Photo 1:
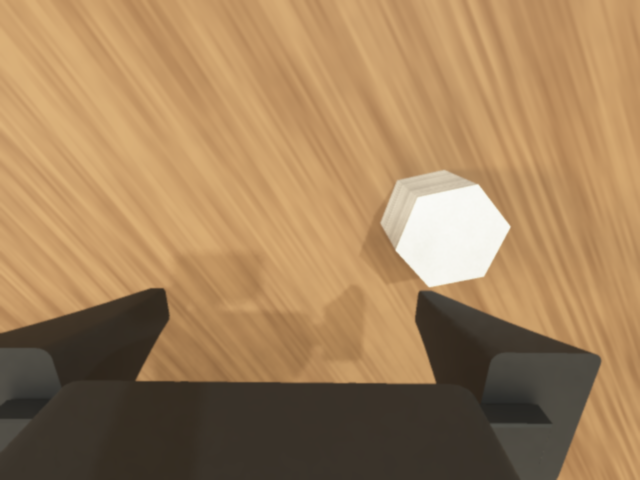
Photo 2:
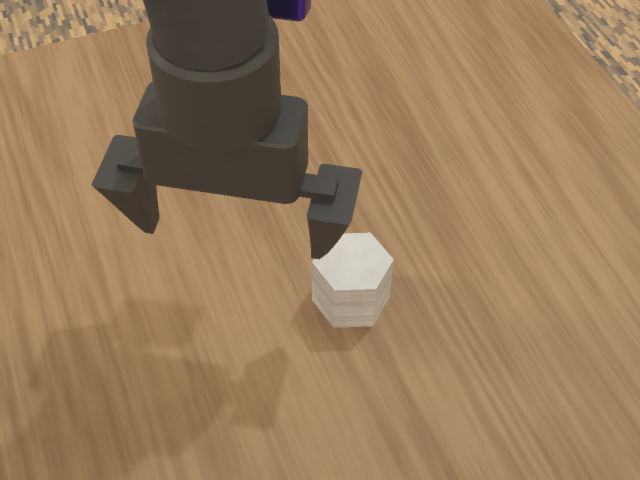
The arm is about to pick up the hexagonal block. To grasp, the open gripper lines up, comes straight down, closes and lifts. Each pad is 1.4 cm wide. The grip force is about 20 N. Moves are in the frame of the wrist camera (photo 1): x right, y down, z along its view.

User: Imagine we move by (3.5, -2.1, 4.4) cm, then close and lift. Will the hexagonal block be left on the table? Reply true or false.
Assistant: true
